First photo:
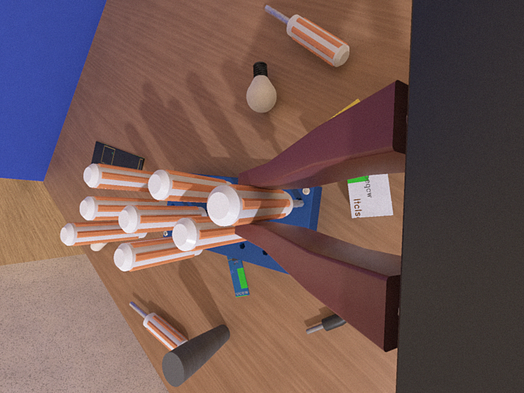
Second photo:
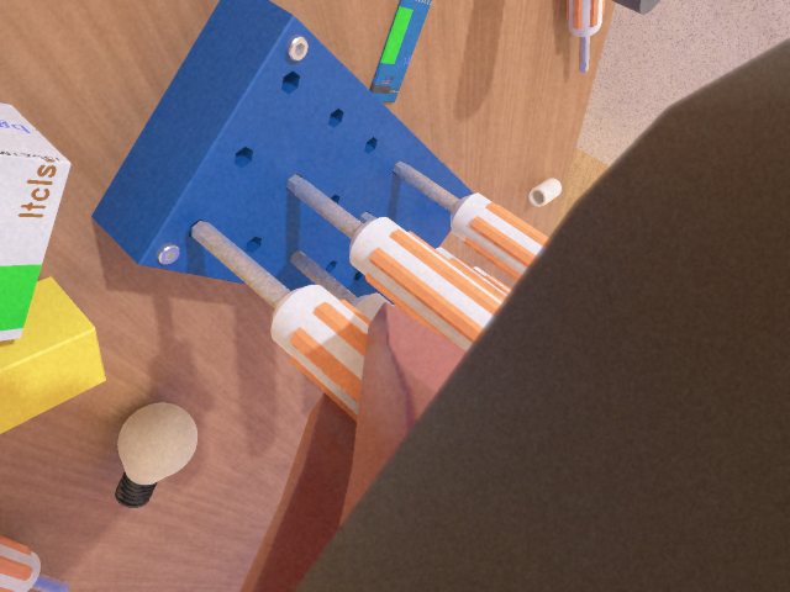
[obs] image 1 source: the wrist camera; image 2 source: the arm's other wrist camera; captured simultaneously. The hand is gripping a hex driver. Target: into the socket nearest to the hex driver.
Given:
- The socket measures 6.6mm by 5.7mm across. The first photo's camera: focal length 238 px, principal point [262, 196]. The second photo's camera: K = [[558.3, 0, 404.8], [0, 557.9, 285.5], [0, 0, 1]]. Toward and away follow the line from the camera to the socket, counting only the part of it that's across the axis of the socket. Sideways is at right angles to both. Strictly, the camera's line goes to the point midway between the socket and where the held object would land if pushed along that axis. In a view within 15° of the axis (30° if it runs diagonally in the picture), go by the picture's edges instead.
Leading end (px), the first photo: [300, 203]
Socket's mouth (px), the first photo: [298, 201]
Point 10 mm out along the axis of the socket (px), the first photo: [294, 200]
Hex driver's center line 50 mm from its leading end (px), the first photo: [274, 204]
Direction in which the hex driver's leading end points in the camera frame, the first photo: [0.46, 0.02, 0.89]
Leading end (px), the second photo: [199, 228]
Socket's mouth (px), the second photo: [198, 229]
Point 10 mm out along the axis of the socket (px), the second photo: [220, 249]
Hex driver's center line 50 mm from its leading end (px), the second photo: [326, 337]
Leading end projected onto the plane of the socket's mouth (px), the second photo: [192, 222]
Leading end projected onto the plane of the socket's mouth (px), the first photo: [302, 203]

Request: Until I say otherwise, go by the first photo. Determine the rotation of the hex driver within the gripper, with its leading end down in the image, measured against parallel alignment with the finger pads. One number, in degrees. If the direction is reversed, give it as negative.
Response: -3

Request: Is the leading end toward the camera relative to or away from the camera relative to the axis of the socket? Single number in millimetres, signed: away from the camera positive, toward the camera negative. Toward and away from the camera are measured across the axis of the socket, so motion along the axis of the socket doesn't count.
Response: -3

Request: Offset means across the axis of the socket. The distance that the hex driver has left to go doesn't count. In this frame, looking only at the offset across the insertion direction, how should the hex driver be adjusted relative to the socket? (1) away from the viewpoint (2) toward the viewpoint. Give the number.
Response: 1

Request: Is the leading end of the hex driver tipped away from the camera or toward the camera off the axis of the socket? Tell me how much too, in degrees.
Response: Away, 1 degree

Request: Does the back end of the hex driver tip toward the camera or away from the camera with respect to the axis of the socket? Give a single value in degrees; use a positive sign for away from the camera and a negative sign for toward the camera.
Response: -1

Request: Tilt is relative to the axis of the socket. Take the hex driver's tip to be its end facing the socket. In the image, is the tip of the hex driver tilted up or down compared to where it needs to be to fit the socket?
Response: up

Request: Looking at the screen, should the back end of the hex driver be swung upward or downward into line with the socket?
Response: upward
